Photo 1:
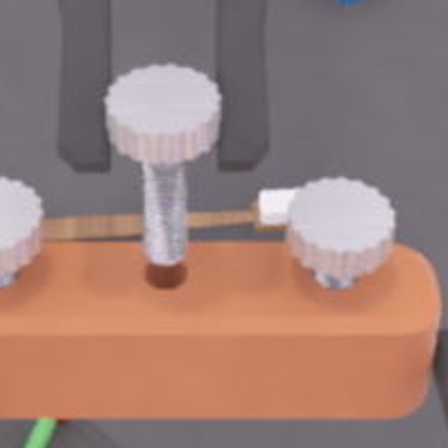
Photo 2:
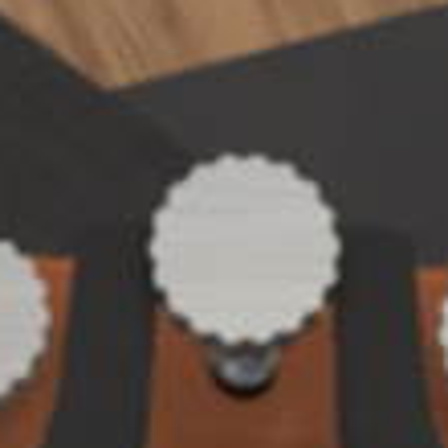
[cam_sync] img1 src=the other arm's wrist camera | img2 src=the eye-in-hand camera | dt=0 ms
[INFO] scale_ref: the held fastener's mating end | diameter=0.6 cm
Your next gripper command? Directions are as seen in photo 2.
It's lined up and straight, so slide it straight in.
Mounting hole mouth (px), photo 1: (166, 273)
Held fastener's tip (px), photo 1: (165, 250)
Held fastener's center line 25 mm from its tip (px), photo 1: (163, 106)
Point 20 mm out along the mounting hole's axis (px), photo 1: (164, 163)
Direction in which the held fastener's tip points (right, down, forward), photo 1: [0.00, 0.84, 0.53]
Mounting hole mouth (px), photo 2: (243, 364)
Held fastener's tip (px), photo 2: (243, 350)
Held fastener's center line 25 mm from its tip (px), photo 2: (244, 251)
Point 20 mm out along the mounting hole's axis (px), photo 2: (244, 292)
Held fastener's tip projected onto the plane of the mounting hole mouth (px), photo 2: (243, 365)
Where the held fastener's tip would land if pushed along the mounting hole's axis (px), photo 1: (166, 273)
